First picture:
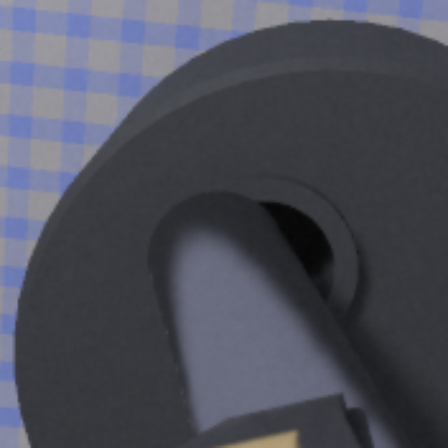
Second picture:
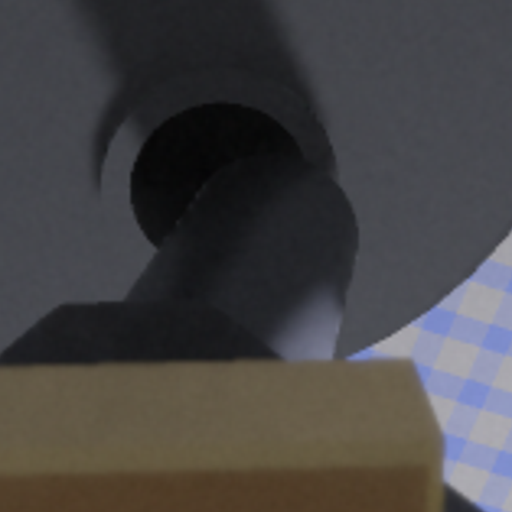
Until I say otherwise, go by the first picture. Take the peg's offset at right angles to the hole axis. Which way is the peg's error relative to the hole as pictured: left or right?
Left
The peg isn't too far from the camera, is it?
No, it isn't.
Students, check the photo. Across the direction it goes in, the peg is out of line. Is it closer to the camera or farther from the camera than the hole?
Closer
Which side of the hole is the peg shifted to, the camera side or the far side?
The camera side, 1.8 mm.
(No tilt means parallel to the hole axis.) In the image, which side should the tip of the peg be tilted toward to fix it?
Right
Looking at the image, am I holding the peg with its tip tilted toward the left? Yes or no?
Yes
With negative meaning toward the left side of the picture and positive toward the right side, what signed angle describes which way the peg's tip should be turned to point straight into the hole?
+13.1°
